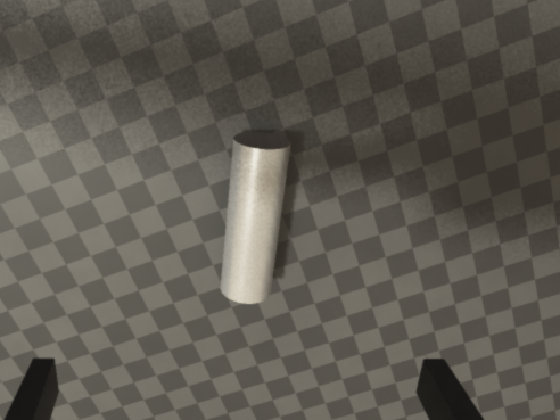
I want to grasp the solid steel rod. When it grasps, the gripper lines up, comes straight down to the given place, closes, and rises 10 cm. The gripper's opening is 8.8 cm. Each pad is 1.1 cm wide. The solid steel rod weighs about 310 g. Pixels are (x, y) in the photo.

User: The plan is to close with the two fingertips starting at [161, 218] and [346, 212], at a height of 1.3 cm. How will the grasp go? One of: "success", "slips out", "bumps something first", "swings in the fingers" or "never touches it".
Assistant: success
